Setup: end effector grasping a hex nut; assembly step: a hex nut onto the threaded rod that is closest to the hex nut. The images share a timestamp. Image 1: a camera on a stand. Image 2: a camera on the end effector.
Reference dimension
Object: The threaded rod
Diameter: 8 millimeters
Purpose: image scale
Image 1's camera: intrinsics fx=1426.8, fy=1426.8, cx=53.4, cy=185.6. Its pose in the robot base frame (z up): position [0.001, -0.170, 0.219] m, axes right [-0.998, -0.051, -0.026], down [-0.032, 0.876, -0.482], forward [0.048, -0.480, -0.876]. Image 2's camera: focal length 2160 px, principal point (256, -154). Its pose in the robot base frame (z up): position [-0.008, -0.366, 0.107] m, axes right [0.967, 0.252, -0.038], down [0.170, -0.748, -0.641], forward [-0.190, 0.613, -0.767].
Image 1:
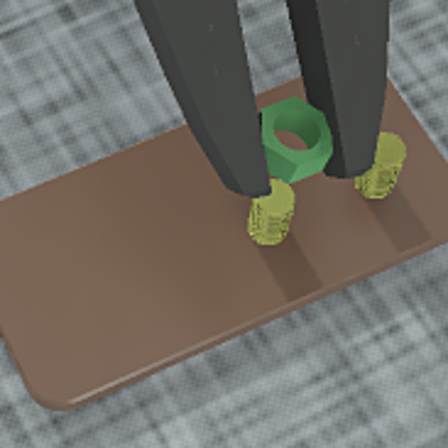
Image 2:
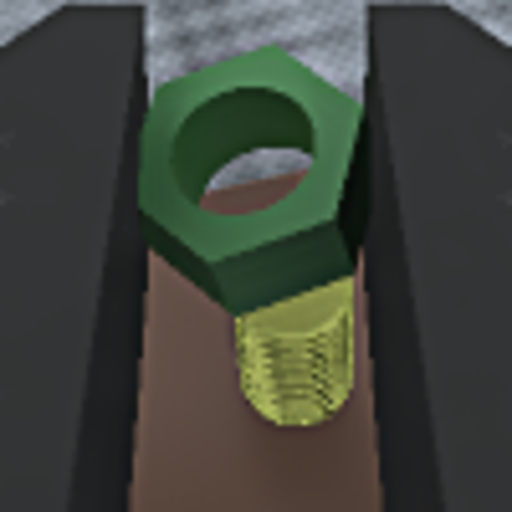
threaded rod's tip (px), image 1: (274, 196)
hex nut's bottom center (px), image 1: (285, 150)
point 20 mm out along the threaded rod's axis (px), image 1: (287, 142)
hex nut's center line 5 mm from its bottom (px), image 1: (293, 135)
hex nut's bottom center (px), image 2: (267, 209)
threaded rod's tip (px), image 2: (292, 283)
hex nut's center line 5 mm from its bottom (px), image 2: (249, 165)
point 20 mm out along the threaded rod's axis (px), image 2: (283, 116)
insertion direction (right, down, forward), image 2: [0.04, 0.64, 0.77]
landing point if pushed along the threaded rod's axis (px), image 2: (274, 313)
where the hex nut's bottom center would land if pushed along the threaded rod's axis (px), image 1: (277, 185)
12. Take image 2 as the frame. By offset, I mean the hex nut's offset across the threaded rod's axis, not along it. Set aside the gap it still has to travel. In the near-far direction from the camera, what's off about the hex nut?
It's too near the camera.
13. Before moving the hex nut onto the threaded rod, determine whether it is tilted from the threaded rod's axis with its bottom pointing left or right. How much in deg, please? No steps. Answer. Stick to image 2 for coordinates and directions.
10 deg right
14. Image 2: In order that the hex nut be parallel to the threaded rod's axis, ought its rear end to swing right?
yes
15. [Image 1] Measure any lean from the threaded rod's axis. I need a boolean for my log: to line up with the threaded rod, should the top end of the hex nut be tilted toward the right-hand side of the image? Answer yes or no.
no
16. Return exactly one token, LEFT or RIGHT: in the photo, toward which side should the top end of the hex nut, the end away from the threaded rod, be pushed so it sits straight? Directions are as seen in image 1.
LEFT
